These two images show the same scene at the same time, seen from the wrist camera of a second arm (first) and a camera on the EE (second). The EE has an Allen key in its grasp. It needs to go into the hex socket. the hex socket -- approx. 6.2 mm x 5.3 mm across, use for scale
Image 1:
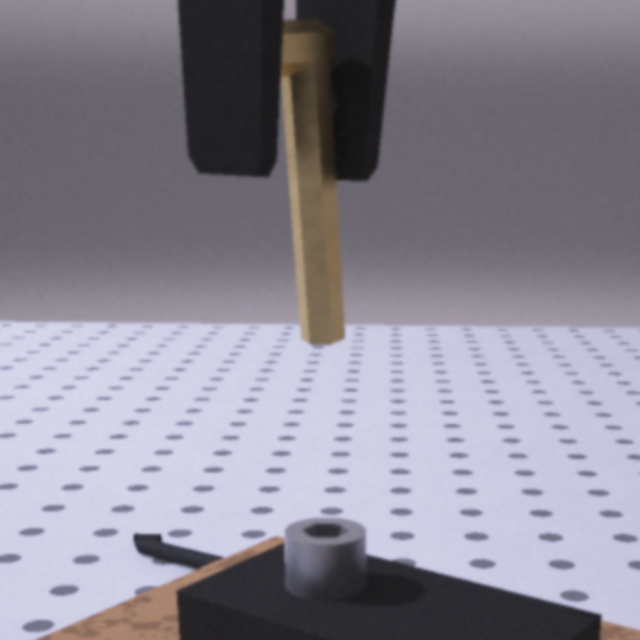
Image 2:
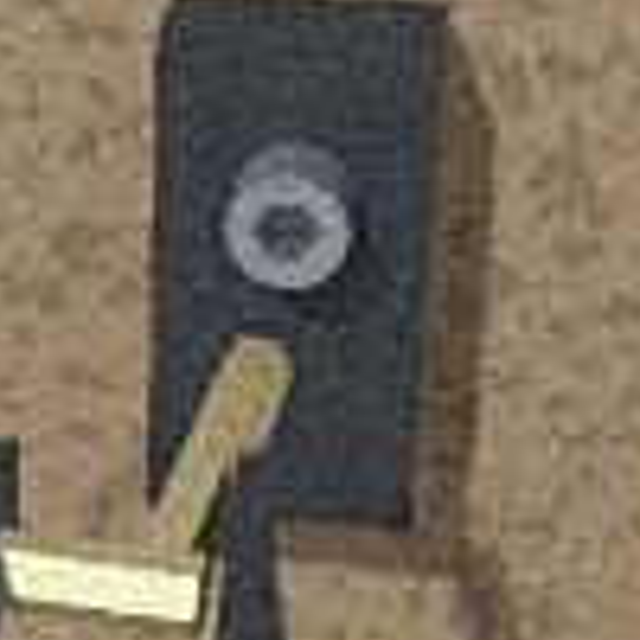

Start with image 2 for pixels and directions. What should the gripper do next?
Tilt the Allen key's rear end 5.6° right, pivoting on its tip. Then slide it straight in.
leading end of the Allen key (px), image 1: (323, 340)
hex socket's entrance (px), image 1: (325, 530)
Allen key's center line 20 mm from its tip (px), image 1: (311, 164)
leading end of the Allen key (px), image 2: (259, 364)
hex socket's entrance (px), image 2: (287, 233)
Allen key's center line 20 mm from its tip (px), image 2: (202, 497)
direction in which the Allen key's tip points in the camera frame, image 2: [0.22, -0.37, 0.90]
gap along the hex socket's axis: 24.1 mm
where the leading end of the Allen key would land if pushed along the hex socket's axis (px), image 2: (287, 233)
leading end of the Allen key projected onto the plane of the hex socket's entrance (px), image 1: (325, 530)
